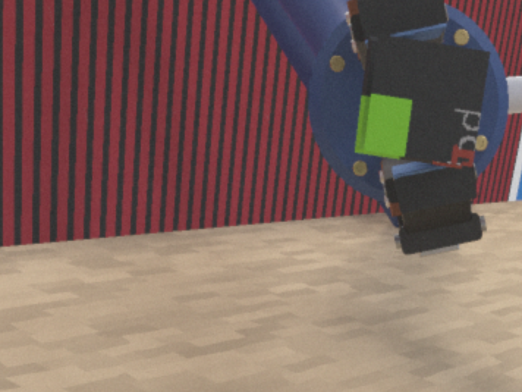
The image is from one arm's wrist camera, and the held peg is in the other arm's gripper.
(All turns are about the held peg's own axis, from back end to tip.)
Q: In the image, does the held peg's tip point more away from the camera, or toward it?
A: toward
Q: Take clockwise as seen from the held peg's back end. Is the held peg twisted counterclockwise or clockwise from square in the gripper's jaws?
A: counterclockwise
